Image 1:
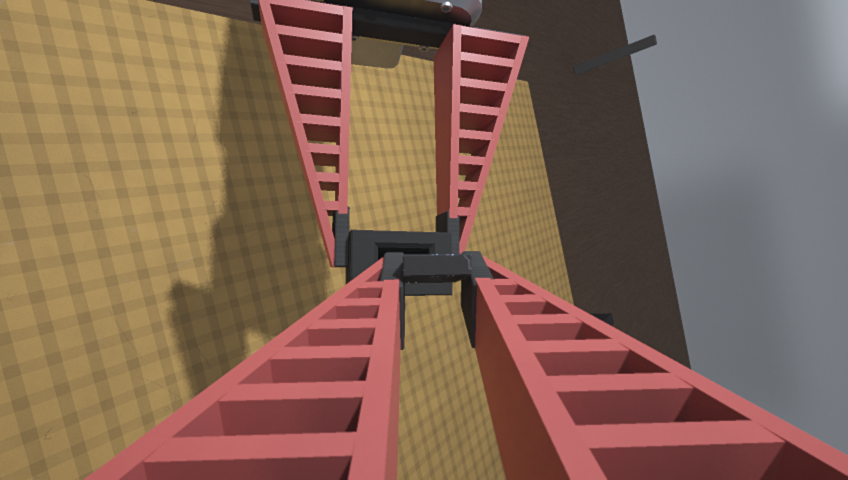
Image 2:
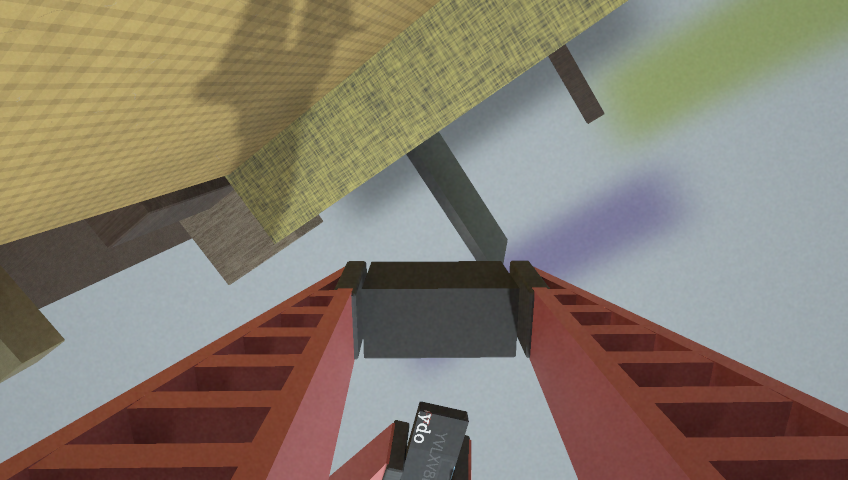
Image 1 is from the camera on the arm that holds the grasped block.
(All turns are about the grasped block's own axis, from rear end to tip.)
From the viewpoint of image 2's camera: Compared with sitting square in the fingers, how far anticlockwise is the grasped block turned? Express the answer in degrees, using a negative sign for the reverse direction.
0.0
